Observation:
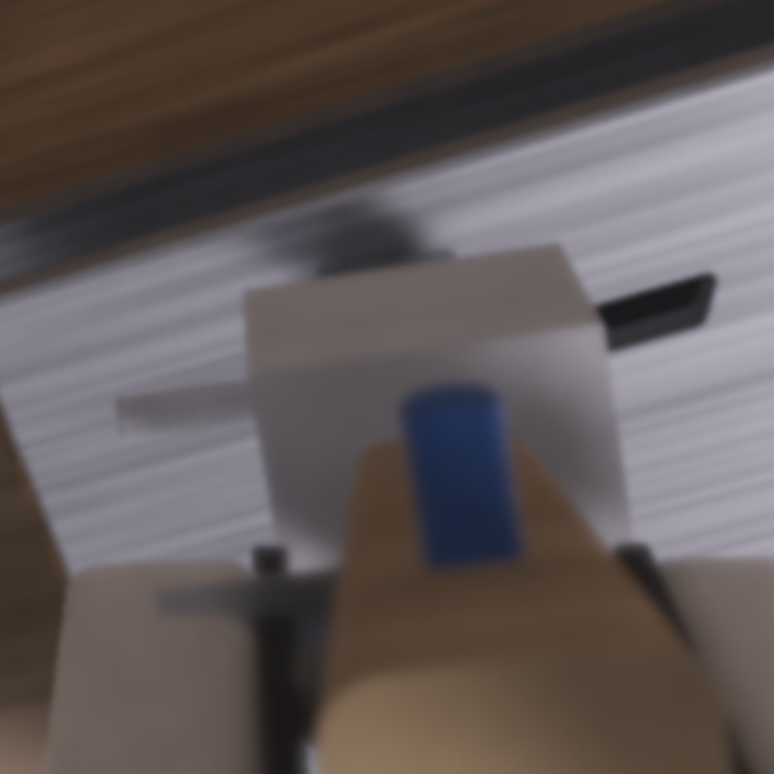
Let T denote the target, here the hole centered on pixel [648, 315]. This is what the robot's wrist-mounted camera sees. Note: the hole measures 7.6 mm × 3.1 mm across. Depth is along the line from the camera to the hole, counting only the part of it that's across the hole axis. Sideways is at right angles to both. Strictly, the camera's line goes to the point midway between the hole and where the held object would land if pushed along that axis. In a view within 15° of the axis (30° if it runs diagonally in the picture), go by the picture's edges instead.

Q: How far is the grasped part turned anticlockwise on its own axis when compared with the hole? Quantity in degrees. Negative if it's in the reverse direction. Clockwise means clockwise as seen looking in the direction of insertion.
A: -8
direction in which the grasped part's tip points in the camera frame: [0.14, -0.23, 0.96]
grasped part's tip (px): [387, 279]
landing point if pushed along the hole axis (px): [385, 270]

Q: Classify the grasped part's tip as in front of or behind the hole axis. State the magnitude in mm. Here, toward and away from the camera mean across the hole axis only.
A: in front, 7.7 mm

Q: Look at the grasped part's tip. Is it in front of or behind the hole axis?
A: in front
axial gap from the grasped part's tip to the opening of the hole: 1.1 mm
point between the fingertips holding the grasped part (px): [448, 599]
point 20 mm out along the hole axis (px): [752, 527]

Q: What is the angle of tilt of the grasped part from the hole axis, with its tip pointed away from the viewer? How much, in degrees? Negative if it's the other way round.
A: 11

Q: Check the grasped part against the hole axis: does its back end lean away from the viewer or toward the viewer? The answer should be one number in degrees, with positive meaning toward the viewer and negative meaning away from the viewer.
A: 11
